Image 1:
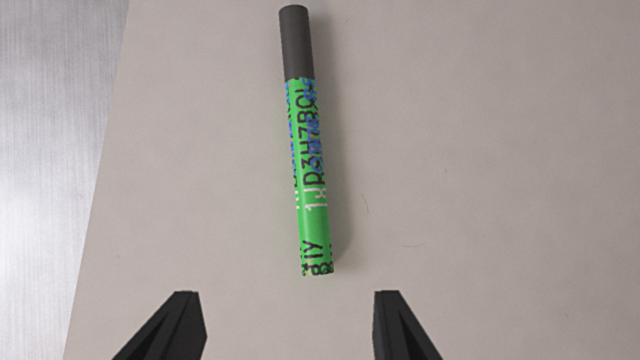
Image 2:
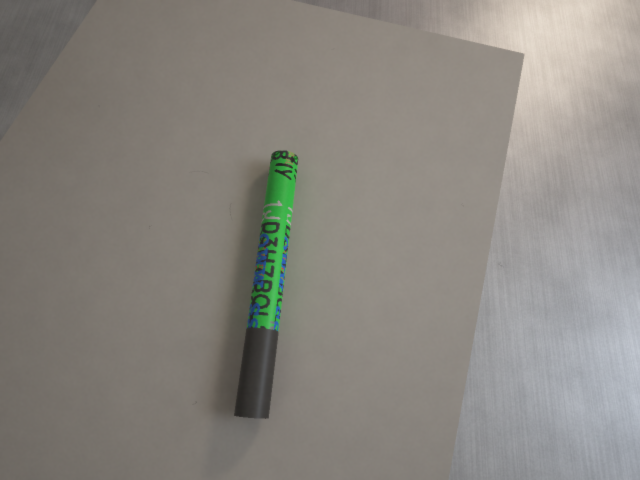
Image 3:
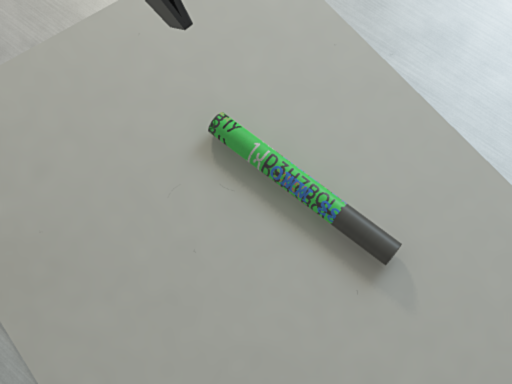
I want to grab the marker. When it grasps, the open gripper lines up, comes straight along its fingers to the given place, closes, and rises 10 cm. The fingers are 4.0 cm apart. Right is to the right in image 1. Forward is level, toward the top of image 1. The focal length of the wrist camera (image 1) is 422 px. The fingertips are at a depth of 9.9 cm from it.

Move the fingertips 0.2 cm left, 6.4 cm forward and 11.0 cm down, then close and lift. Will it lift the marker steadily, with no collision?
Yes

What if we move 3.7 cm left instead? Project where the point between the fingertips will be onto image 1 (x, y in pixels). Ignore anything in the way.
(132, 313)

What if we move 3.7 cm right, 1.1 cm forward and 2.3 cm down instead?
(424, 259)
